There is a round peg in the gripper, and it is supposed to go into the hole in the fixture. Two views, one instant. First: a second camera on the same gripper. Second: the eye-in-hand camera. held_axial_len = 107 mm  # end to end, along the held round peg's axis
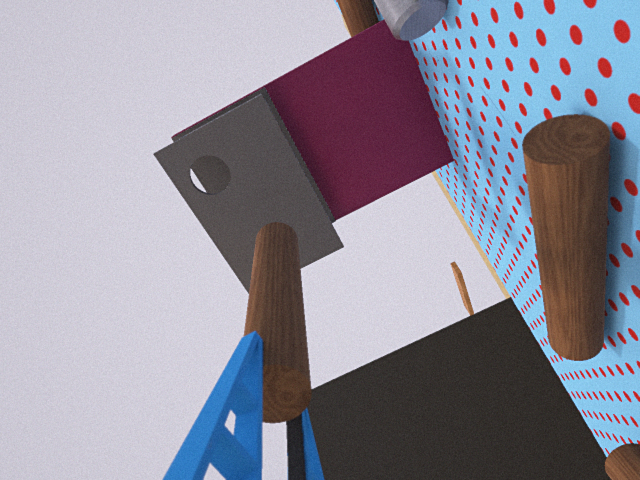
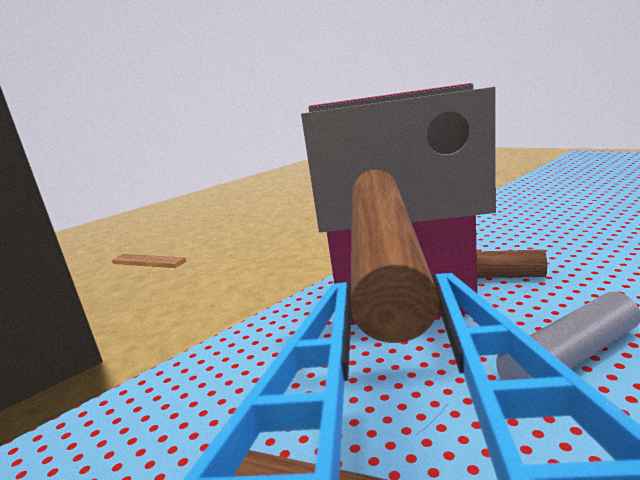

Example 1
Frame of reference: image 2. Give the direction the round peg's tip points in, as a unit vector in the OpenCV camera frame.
[0.05, -0.36, 0.93]
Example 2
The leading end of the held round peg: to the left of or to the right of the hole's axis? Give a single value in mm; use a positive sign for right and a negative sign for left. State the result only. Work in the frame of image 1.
39.7
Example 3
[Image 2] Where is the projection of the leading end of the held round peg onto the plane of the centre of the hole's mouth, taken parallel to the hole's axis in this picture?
[372, 178]
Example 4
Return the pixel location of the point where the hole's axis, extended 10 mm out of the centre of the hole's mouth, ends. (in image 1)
[207, 180]
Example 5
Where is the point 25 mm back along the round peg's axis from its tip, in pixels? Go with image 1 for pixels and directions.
[276, 264]
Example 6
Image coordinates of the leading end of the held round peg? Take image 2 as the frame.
[374, 192]
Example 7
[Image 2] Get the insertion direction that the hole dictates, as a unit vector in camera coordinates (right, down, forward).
[0.05, -0.36, 0.93]
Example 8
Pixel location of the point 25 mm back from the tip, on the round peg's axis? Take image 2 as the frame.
[377, 207]
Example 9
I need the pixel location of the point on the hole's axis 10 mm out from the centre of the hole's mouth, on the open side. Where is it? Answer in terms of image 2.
[452, 136]
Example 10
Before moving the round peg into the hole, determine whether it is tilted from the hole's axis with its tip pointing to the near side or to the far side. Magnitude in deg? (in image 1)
0°
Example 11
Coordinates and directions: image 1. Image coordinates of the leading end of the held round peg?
[277, 241]
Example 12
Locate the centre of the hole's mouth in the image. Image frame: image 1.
[210, 175]
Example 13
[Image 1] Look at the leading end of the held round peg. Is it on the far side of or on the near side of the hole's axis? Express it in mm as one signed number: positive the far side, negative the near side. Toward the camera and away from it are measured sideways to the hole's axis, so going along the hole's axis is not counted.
16.3
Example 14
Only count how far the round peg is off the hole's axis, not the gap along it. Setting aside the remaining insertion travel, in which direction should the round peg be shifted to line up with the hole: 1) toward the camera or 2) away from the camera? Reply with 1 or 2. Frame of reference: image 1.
1
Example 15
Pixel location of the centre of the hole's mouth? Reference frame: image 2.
[448, 133]
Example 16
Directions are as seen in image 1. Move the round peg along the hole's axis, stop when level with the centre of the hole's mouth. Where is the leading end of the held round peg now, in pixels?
[277, 221]
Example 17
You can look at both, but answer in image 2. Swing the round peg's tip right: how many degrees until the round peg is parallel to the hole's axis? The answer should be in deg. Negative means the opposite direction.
0
